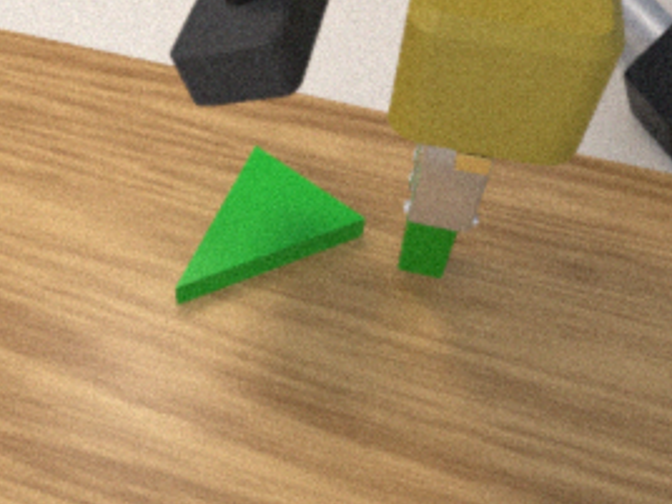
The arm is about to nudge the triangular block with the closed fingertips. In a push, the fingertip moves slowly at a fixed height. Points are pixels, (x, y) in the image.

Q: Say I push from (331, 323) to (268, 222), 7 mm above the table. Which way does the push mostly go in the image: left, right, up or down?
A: up

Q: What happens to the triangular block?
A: It slides along with almost no turn.
